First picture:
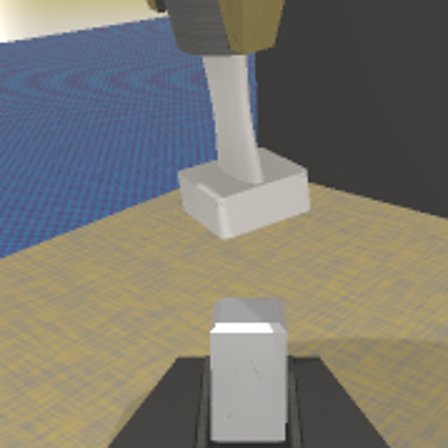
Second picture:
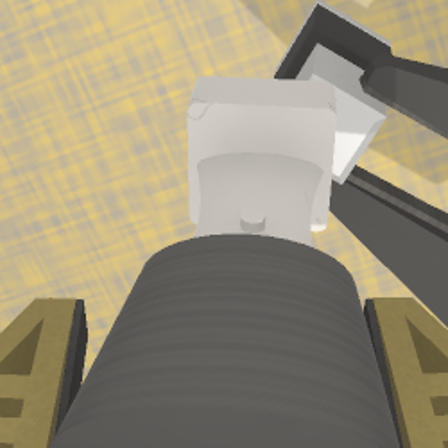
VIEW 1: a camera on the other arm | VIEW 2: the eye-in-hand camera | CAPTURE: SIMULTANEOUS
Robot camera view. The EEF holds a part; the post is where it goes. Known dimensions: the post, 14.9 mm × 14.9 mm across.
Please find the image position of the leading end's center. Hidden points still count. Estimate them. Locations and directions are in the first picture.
[246, 210]
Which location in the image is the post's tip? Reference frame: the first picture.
[248, 309]
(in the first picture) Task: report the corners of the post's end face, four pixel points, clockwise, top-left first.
[220, 298], [276, 298], [278, 322], [218, 322]
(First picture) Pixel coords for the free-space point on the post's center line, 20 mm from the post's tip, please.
[248, 215]
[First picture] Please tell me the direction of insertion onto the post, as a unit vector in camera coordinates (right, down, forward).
[0.00, 0.96, 0.26]
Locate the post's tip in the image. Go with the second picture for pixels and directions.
[327, 133]
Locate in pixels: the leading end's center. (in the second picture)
[263, 139]
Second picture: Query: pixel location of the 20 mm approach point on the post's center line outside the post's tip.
[324, 175]
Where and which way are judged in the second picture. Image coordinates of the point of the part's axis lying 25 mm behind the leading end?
[253, 235]
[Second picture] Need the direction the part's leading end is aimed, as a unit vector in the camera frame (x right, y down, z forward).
[0.11, -0.52, 0.85]
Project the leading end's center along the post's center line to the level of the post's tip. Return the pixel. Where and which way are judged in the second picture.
[272, 105]
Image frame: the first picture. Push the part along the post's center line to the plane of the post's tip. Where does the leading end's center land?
[246, 289]
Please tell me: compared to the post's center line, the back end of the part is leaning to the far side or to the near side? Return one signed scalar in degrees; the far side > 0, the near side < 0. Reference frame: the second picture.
+10
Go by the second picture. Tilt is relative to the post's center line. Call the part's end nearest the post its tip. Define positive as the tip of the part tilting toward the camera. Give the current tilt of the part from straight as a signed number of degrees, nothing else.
10
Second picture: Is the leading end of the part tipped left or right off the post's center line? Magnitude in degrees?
Left, 4°
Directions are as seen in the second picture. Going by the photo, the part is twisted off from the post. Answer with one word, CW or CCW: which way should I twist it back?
CW
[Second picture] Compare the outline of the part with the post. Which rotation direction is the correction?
Clockwise
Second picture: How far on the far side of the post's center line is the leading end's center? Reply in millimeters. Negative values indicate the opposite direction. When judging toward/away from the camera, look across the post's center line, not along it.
-3.4
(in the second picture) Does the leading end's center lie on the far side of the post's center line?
No
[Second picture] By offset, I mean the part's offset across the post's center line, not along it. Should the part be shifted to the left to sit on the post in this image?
No
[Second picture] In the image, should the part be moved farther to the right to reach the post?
Yes
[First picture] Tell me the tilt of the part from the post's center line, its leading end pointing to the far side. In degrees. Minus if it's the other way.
+7
